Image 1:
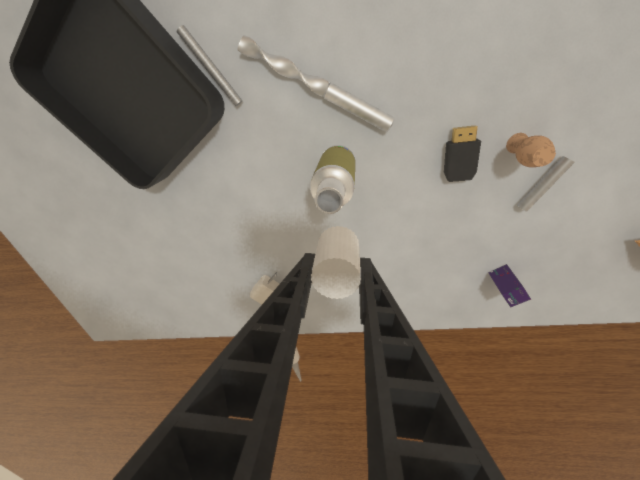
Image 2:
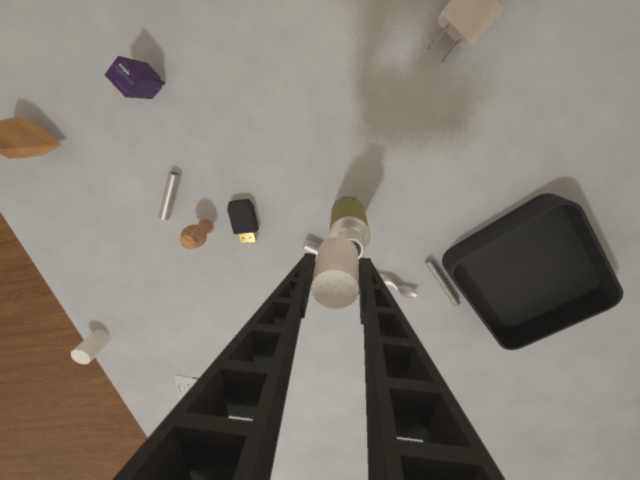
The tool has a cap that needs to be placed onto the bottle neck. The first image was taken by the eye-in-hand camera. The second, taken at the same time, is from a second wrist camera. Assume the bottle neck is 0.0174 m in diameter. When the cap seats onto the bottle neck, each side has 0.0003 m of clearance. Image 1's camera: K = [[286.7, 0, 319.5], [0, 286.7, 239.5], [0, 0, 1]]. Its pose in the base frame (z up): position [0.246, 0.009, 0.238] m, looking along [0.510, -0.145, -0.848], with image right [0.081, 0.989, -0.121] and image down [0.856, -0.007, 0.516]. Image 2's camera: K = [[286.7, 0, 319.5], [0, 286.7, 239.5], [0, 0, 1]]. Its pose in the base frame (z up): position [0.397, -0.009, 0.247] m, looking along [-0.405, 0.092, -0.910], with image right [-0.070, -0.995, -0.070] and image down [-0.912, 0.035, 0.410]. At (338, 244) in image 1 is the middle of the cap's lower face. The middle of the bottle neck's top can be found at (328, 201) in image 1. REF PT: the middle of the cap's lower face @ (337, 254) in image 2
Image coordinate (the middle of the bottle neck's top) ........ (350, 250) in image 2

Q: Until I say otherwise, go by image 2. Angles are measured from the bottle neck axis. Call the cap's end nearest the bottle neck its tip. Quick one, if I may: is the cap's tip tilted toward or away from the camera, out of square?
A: Toward
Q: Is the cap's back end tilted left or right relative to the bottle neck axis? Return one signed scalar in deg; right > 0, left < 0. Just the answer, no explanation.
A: -2
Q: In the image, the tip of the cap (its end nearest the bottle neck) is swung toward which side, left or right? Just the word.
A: right
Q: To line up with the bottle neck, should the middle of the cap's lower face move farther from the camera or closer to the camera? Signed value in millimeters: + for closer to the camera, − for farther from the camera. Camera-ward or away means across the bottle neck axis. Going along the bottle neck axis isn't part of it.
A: -12.3
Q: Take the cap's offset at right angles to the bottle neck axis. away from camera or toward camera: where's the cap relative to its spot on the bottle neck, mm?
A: toward camera, 12.3 mm
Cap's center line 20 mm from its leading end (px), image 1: (336, 264)
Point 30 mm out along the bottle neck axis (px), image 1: (323, 224)
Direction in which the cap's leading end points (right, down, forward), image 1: [0.10, -0.46, 0.88]
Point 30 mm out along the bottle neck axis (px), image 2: (351, 274)
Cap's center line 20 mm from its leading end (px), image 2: (336, 275)
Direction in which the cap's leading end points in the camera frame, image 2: [0.10, -0.46, 0.88]
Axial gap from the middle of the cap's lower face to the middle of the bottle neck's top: 29.1 mm
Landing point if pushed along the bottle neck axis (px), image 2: (338, 233)
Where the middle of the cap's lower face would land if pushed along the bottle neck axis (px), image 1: (341, 219)
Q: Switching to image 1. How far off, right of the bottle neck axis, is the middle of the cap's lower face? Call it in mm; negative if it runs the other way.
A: 9.6
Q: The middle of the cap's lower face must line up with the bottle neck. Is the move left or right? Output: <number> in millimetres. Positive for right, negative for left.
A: -9.6
